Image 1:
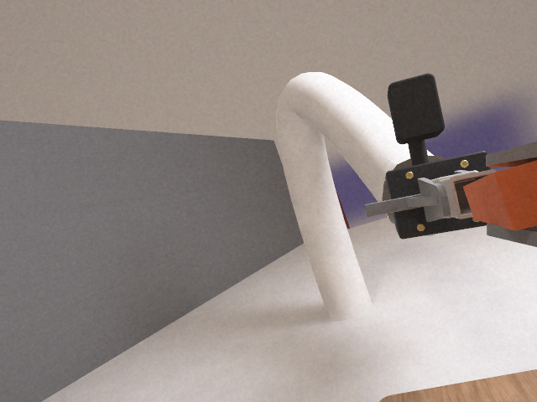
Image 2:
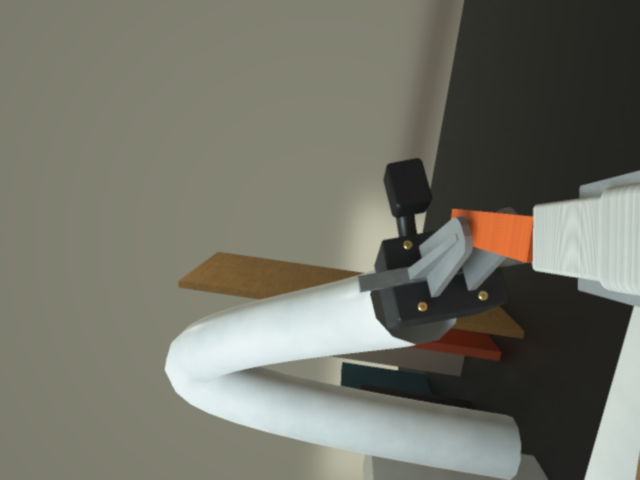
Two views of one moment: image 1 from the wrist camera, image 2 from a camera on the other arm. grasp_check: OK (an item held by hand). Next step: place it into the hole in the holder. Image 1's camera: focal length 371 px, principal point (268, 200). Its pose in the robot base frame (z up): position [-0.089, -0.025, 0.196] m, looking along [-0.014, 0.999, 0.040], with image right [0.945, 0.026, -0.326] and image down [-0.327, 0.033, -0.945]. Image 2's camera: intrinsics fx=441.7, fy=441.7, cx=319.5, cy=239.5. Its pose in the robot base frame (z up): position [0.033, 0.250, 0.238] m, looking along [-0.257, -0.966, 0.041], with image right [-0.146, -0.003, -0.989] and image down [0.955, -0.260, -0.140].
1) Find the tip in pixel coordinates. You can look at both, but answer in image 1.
(487, 197)
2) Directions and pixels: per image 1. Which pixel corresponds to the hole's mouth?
(476, 194)
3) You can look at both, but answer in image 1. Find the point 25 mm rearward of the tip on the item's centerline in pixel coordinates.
(499, 196)
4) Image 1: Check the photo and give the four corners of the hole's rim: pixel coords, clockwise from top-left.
(454, 181), (491, 174), (499, 207), (461, 214)
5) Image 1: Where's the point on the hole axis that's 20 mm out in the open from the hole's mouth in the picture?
(489, 194)
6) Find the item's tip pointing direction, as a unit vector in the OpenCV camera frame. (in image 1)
[0.38, 0.01, 0.92]
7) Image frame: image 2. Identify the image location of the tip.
(552, 242)
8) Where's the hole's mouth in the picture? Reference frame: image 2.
(566, 238)
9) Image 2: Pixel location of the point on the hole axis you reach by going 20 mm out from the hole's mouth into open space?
(531, 237)
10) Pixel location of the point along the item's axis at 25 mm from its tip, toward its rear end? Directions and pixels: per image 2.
(512, 234)
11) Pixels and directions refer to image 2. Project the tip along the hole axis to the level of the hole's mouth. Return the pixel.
(572, 242)
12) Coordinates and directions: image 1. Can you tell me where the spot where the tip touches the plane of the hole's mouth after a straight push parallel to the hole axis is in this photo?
(480, 197)
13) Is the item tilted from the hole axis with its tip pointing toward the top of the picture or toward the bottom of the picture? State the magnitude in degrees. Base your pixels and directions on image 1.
Down, 1.4°
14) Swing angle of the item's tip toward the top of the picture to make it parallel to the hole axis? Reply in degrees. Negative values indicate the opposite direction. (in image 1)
1.4
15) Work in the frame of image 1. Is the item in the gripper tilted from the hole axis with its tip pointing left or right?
Right
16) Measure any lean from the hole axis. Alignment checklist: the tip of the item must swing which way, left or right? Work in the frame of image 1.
left
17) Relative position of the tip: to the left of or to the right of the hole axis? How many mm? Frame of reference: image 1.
Right, 2 mm
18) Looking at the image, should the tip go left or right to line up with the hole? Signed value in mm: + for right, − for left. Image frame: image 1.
-2
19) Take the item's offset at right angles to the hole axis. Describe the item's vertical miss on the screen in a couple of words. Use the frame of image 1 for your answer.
Too far down
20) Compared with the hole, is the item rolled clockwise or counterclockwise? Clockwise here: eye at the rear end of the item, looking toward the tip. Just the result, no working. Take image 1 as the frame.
Counterclockwise
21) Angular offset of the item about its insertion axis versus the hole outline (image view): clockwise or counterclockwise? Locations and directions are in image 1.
counterclockwise
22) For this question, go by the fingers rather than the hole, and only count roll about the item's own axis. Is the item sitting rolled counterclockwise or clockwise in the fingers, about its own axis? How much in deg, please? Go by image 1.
Counterclockwise, 16.3°
